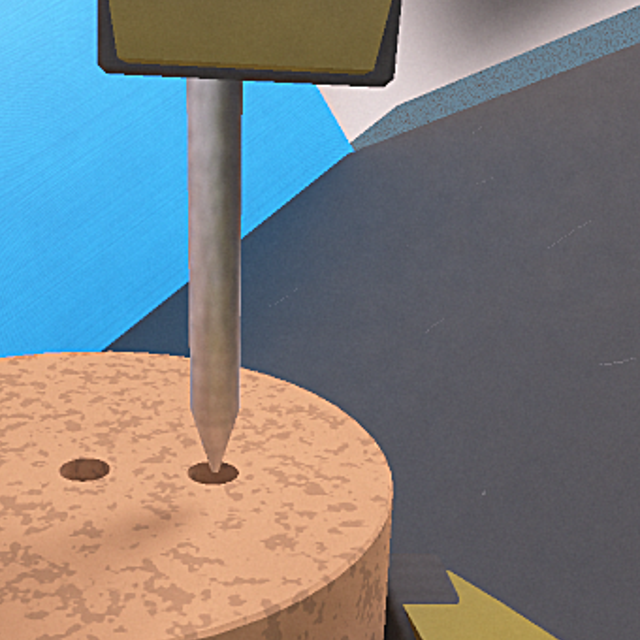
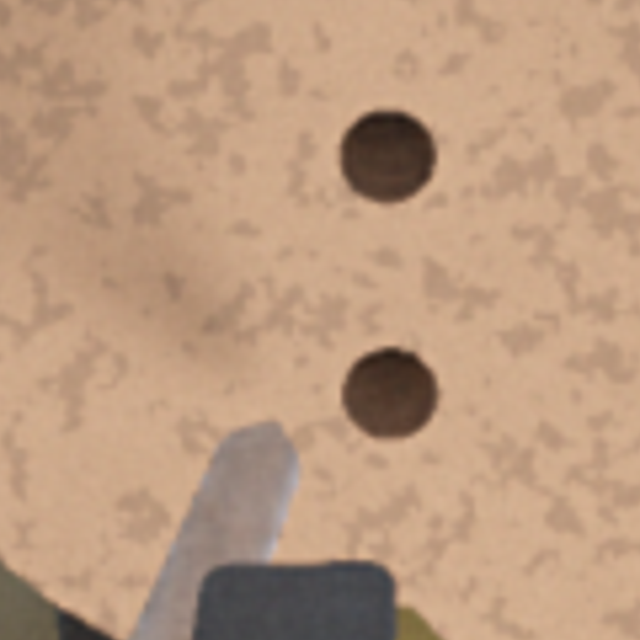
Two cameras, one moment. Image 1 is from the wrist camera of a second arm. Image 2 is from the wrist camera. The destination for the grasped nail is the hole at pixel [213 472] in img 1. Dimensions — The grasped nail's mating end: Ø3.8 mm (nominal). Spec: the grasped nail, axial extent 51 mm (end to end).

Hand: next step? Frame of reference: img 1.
Tilt the grasped nail's back end 5 deg to the far side, pivoting on its tip. Move the grasped nail 0.0051 m to the far side. Then slide it straight in.

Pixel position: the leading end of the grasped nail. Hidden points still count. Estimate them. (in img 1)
(215, 471)

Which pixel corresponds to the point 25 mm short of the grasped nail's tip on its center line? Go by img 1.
(214, 164)

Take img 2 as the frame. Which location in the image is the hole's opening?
(390, 394)

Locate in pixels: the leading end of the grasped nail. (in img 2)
(274, 424)

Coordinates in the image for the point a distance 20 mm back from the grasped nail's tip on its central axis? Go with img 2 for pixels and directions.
(202, 598)

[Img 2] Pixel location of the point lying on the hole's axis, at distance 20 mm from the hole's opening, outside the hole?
(387, 560)

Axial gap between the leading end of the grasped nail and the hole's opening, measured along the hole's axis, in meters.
0.0027 m

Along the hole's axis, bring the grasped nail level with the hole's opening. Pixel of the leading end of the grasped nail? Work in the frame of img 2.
(276, 404)

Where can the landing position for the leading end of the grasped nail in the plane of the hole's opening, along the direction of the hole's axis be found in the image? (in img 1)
(214, 501)

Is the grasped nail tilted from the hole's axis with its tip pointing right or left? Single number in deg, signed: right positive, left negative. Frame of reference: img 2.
+5

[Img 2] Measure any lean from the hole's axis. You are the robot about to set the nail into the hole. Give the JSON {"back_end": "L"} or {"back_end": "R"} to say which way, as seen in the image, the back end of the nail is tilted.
{"back_end": "L"}

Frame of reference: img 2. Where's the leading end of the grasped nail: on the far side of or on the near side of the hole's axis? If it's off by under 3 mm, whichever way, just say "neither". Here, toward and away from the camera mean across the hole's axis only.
neither

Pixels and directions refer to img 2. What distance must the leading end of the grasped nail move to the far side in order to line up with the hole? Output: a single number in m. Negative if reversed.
-0.0008

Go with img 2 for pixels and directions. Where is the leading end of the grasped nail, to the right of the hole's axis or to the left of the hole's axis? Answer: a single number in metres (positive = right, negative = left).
-0.0050

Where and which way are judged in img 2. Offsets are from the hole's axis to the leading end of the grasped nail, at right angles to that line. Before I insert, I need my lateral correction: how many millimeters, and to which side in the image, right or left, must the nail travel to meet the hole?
5.0 mm, right
